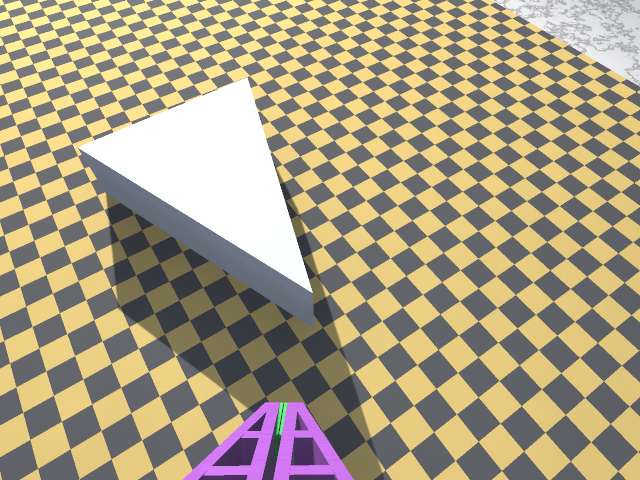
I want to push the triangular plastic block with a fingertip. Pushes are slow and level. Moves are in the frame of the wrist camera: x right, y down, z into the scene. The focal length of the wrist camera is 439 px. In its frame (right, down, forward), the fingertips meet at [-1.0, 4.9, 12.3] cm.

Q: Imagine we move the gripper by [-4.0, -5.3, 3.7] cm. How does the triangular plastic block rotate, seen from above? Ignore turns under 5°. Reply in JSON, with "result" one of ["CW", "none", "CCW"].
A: {"result": "none"}

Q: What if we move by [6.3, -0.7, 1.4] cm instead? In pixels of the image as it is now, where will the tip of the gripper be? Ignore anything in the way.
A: [489, 374]

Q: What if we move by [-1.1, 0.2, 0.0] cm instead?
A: [243, 424]
